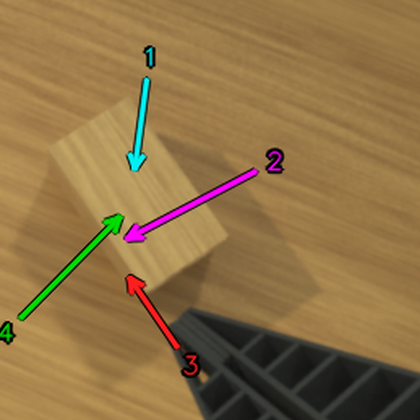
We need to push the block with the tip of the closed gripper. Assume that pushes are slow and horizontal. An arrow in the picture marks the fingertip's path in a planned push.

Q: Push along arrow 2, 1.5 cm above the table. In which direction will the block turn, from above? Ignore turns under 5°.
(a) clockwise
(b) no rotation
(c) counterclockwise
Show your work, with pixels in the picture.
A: The push goes from (255, 171) to (127, 238).
In the picture, it goes mostly left.
The center of mass is at (133, 201).
The push's line passes below the center of mass.
Pushing left, below the center of mass, turns it clockwise.
Answer: a
